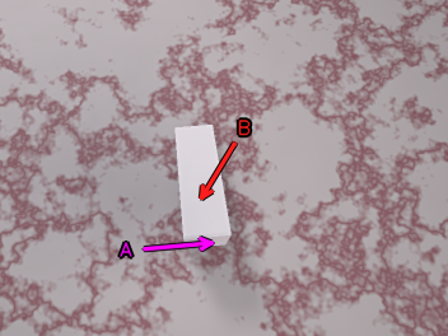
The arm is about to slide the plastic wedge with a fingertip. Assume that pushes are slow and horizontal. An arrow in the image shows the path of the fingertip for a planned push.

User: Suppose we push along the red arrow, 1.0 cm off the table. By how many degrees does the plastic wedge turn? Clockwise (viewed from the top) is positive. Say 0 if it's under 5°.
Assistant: -12
